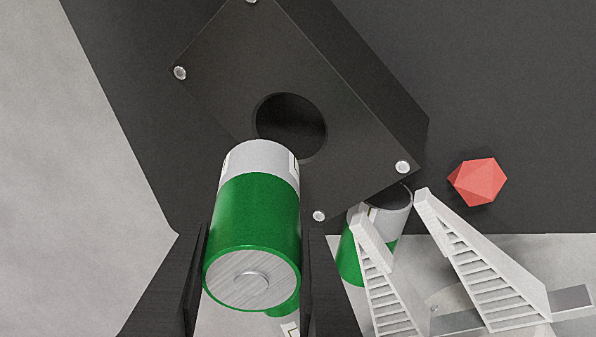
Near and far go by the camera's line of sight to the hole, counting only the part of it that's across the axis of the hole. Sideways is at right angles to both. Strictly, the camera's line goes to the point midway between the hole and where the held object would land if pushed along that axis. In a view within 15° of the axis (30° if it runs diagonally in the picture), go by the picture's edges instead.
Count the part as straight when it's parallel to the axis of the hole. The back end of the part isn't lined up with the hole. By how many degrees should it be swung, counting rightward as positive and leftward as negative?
-17°
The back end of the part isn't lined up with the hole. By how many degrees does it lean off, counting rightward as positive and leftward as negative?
+17°
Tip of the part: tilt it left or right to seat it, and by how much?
Right by 17°
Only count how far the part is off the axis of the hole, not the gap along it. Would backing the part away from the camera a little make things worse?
Yes
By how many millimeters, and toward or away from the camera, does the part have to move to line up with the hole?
11 mm toward the camera.
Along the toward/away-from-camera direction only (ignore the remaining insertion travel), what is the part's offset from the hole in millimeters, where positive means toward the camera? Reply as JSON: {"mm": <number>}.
{"mm": -11}
